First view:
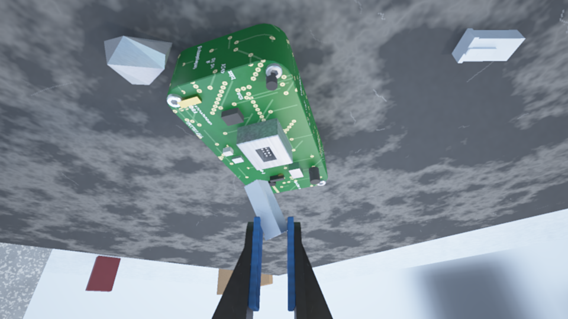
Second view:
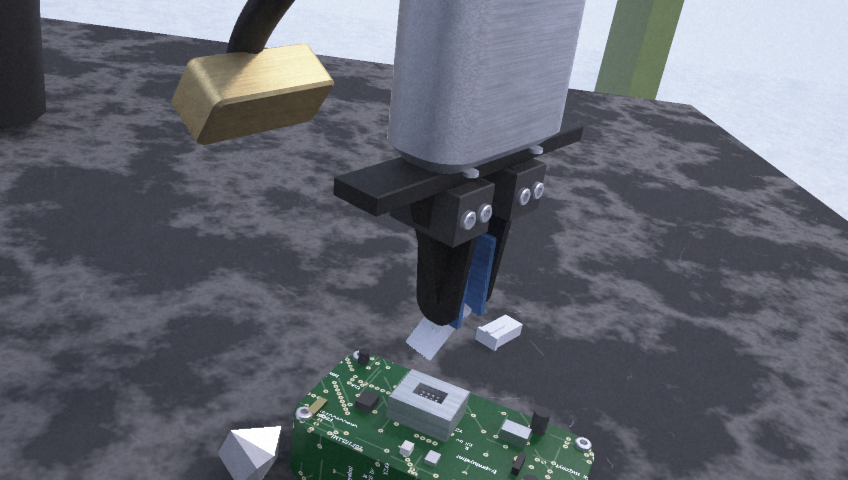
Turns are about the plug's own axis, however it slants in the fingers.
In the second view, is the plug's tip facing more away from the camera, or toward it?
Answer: Away
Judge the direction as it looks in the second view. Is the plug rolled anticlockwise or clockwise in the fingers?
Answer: Anticlockwise
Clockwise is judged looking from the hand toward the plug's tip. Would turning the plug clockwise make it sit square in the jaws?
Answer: Yes
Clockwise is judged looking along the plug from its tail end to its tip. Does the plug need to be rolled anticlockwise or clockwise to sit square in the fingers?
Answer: Clockwise
